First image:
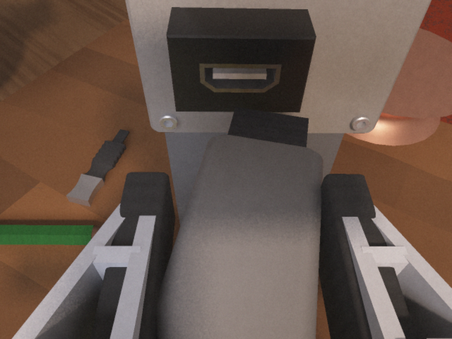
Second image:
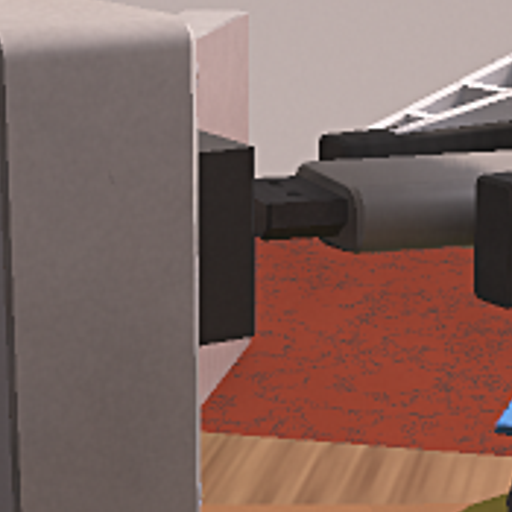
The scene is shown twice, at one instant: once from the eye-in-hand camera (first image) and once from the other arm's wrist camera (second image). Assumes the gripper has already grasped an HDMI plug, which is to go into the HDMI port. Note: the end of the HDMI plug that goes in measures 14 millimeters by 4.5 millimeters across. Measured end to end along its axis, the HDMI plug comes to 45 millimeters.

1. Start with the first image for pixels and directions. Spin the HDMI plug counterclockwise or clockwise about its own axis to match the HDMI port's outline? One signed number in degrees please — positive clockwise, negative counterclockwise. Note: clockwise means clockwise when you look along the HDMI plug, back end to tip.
-1
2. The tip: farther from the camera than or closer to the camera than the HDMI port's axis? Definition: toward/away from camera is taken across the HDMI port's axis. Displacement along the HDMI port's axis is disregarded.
farther
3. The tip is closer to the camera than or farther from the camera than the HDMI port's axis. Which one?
farther
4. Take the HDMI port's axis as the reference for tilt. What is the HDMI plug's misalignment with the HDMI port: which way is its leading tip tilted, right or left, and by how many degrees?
Right, 12 degrees
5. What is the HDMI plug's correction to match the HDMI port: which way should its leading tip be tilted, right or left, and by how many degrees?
Left, 12 degrees
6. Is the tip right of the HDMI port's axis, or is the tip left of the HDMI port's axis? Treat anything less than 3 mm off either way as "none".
right
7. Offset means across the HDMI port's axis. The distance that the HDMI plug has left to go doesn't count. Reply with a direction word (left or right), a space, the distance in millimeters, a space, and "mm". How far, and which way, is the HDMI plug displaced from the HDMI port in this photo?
right 5.4 mm
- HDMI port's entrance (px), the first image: (239, 78)
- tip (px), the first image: (270, 120)
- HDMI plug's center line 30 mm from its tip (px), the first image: (244, 262)
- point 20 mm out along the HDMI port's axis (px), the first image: (243, 148)
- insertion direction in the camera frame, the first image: [-0.02, -0.76, 0.64]
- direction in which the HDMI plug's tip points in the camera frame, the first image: [0.19, -0.76, 0.62]
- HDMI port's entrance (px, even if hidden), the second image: (187, 214)
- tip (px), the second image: (246, 211)
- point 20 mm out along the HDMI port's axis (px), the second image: (349, 192)
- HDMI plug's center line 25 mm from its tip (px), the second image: (456, 198)
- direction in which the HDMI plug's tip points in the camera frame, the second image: [-0.96, 0.07, -0.27]
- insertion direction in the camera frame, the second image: [-0.88, 0.13, -0.45]
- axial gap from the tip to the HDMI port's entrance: 10.5 mm
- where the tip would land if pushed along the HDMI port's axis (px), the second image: (161, 222)
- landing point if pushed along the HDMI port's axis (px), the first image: (266, 86)
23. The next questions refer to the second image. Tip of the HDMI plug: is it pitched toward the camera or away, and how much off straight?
Away, 11°
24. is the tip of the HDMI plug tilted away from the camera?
yes
